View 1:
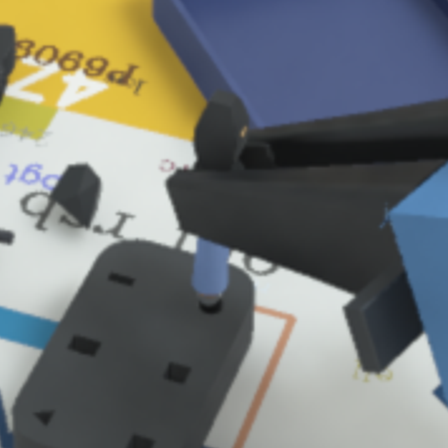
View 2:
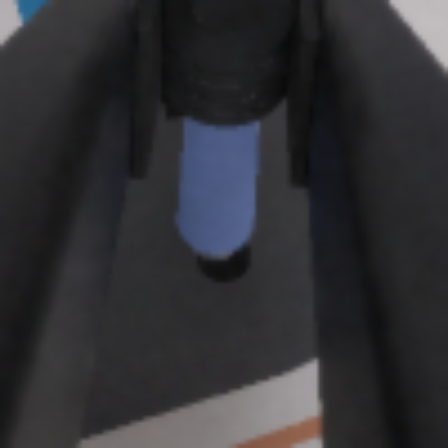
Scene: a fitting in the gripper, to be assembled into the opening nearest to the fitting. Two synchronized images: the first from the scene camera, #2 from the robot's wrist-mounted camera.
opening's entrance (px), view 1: [211, 304]
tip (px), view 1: [208, 299]
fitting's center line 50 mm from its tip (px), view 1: [218, 167]
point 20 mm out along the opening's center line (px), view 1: [212, 256]
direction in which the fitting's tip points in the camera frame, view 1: [-0.05, 0.77, 0.63]
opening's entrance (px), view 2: [224, 256]
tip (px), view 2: [214, 244]
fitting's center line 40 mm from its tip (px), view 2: [225, 67]
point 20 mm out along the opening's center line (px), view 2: [222, 178]
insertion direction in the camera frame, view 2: [-0.04, 0.69, 0.73]
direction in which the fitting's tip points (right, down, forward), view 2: [-0.08, 0.68, 0.72]
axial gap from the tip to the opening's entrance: 3.2 mm
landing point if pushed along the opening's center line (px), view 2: [214, 256]
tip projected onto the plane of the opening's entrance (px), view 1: [208, 307]

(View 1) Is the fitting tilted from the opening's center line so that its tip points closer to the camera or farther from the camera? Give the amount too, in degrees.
closer, 2.1°

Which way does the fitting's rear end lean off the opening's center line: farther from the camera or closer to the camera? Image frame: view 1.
farther

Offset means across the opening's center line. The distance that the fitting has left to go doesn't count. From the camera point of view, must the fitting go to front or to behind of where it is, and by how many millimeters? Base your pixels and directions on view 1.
To behind, 1.0 mm

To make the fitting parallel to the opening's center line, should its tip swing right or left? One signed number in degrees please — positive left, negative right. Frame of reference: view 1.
-1.7
